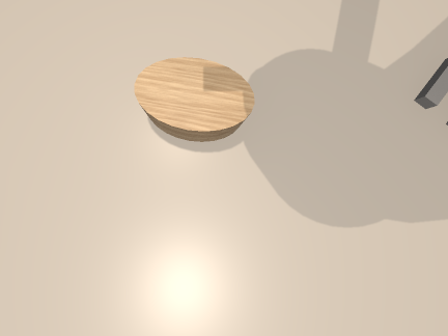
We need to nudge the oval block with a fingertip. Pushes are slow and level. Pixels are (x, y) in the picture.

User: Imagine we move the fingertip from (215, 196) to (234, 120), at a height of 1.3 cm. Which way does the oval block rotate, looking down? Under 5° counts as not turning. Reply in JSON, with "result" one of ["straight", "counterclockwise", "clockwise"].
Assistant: {"result": "counterclockwise"}
